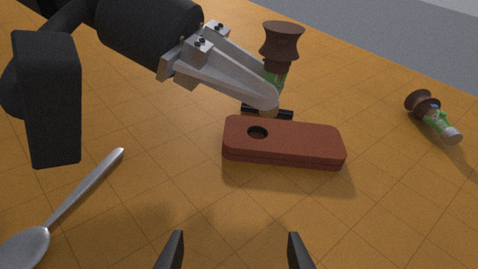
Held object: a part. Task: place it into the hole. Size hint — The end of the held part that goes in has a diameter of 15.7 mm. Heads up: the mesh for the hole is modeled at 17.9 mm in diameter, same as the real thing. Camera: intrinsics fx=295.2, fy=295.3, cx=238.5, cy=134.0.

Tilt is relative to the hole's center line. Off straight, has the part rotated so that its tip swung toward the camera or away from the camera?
Toward the camera

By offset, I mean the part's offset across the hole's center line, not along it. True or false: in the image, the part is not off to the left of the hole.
True

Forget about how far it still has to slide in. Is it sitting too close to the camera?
Yes

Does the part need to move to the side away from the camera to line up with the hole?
Yes
